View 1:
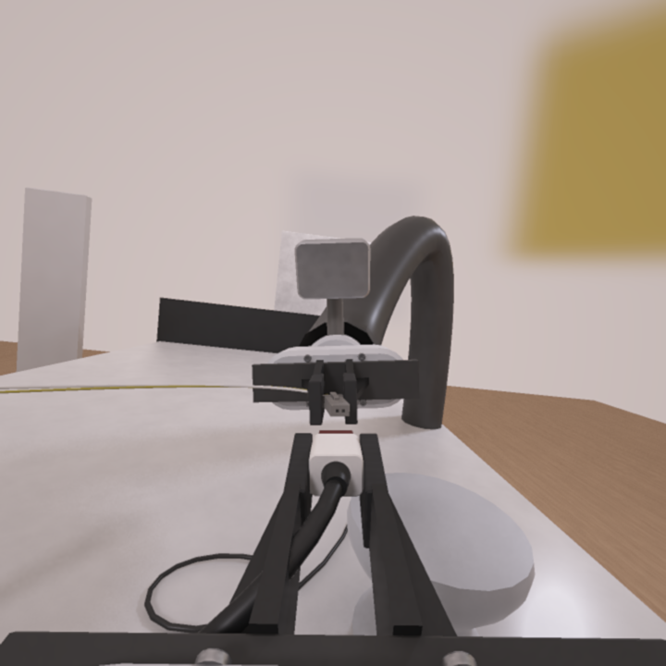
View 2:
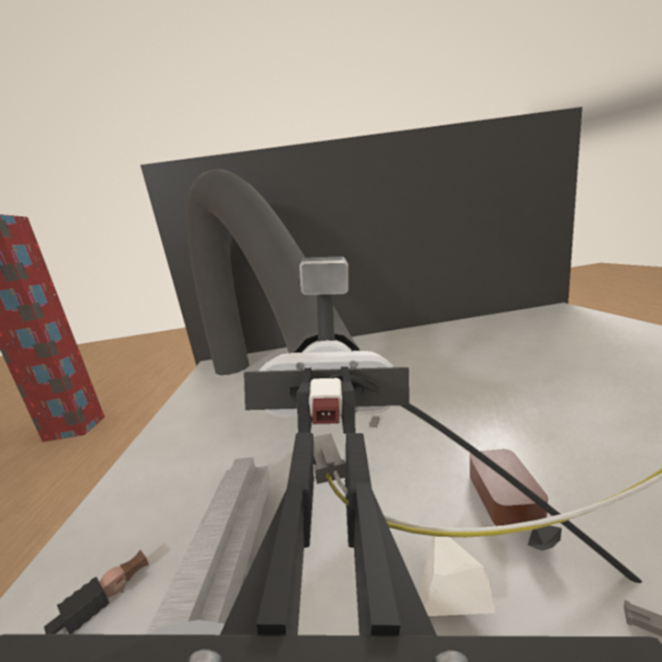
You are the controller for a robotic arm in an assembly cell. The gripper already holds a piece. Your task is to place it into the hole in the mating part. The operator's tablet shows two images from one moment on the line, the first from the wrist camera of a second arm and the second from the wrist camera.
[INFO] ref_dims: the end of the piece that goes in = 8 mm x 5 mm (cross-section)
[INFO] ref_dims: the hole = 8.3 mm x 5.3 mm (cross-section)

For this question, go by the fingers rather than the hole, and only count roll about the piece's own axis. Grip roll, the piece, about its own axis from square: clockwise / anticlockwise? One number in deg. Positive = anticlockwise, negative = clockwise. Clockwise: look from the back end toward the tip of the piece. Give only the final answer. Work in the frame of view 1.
3.9
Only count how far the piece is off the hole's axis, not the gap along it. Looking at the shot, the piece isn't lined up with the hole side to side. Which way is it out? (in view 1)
Right
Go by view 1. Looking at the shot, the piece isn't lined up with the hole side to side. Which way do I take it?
Left
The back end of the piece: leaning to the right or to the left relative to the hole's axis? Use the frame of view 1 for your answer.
left
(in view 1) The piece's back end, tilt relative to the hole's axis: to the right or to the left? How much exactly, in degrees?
12.4° left
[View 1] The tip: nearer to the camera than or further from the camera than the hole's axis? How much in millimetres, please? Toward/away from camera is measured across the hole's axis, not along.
4.4 mm nearer
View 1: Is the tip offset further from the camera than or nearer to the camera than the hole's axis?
nearer
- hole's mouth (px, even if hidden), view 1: (335, 442)
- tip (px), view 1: (340, 410)
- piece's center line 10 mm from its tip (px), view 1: (335, 404)
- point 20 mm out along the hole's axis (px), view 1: (336, 423)
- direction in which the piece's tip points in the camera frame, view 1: [0.20, 0.05, -0.98]
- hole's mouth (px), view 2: (325, 415)
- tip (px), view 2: (320, 440)
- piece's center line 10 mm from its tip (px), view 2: (326, 459)
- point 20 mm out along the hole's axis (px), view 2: (325, 446)
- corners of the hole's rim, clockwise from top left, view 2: (316, 410), (335, 410), (335, 421), (316, 421)
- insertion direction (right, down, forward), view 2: [-0.01, -0.31, 0.95]
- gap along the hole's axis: 22.6 mm
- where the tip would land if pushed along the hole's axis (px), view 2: (321, 407)
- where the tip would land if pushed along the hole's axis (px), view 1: (341, 429)
